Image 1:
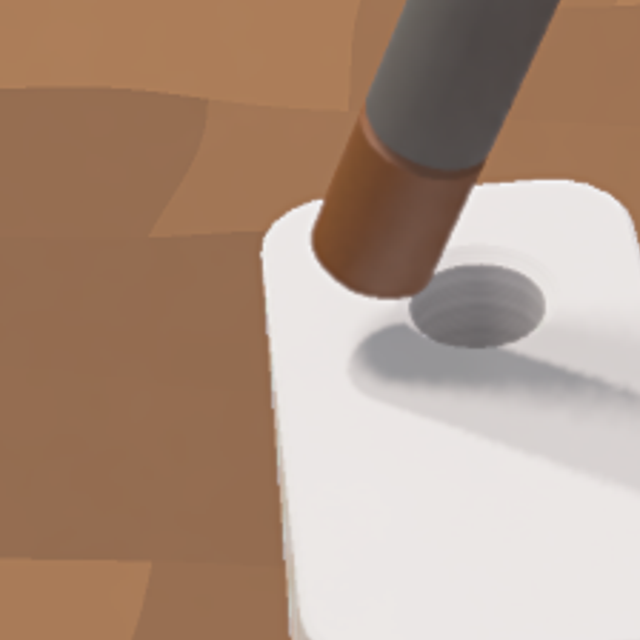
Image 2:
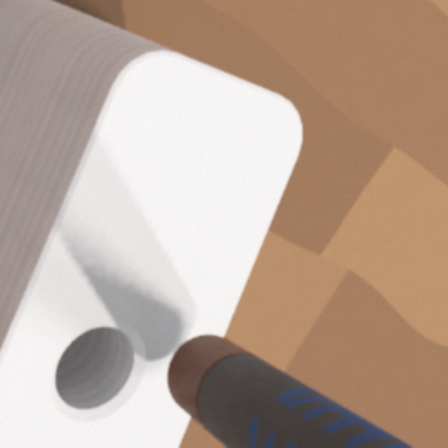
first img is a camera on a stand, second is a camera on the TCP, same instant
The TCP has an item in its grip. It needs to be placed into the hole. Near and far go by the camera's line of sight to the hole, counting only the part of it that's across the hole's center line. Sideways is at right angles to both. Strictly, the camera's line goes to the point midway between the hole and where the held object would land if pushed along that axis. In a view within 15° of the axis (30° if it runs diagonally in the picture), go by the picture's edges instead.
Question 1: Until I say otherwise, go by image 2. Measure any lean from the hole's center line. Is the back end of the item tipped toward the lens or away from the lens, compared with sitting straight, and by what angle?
Toward the lens, 21°
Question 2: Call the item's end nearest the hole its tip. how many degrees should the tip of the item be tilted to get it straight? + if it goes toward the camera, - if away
+21°
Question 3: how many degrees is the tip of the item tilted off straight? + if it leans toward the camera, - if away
-21°
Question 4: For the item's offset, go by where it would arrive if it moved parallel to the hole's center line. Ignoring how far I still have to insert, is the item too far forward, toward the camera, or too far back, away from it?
It's too far back.
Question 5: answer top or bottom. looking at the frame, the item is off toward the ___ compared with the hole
top
